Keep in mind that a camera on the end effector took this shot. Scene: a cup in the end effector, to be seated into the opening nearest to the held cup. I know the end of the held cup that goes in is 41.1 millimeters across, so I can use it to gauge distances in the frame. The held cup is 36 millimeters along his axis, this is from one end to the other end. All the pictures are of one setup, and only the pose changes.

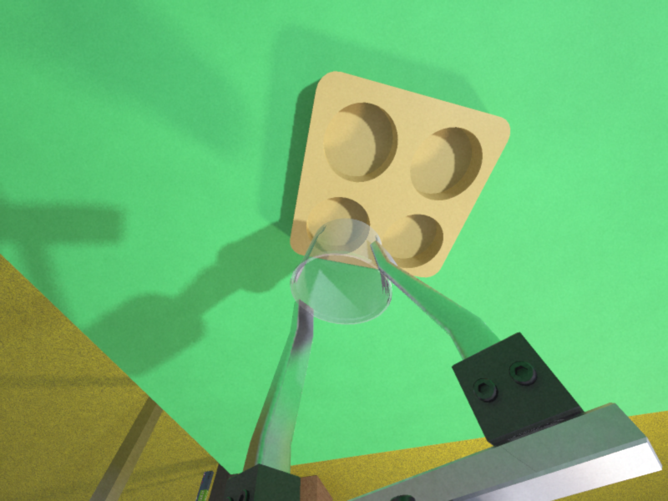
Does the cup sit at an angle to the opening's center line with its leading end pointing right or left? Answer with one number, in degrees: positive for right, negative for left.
10
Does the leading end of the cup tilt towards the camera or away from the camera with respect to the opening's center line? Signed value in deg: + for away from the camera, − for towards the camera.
-7
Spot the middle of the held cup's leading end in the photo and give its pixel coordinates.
[346, 248]

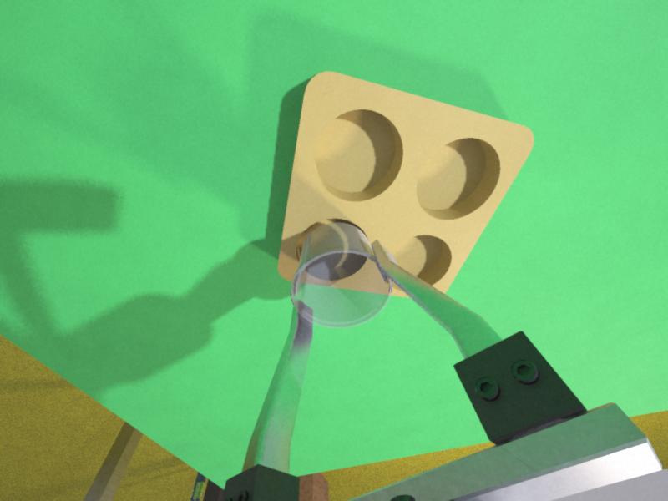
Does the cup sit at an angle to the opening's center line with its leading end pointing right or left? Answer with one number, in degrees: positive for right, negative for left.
0
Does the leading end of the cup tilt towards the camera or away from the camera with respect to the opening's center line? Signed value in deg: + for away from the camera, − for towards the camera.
0
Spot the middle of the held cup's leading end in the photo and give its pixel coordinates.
[336, 253]

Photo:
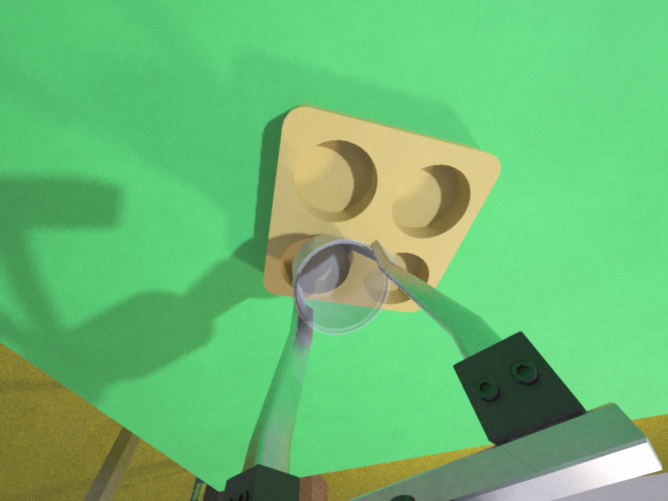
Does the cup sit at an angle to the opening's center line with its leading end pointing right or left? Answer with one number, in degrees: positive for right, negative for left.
-12
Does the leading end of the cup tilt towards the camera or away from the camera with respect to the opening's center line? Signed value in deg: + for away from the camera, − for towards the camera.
18
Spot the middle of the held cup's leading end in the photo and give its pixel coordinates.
[325, 267]

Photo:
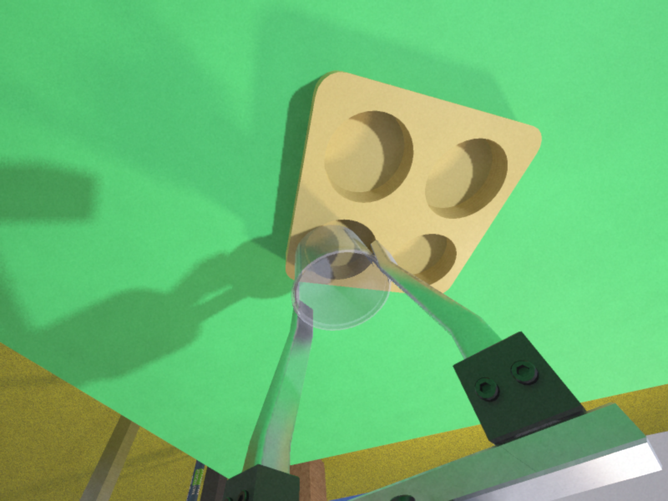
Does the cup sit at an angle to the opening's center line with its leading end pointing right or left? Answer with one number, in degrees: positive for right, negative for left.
-6
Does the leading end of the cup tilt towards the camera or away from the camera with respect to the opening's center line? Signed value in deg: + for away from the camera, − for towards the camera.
4
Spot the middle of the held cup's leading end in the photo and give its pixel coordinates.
[329, 255]
